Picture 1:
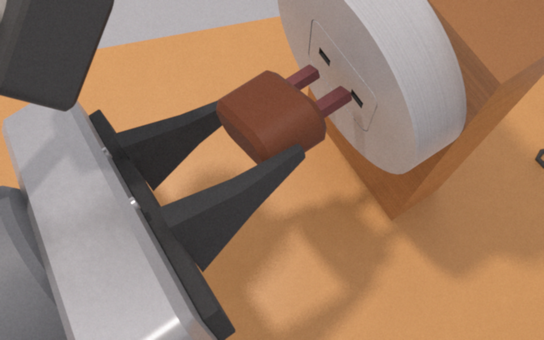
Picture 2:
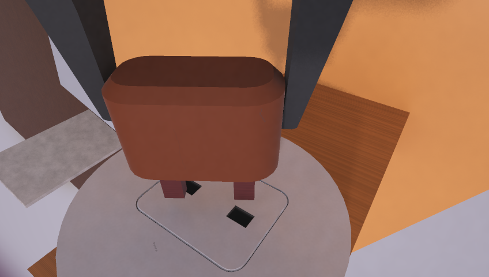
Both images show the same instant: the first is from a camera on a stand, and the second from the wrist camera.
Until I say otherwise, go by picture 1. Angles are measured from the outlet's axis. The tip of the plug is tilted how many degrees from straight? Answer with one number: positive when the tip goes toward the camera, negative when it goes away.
-2°
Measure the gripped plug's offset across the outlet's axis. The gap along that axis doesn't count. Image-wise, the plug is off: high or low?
High
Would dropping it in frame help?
Yes
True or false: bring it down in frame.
True
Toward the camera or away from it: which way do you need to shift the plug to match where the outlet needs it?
Away
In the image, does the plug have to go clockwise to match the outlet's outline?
Yes.
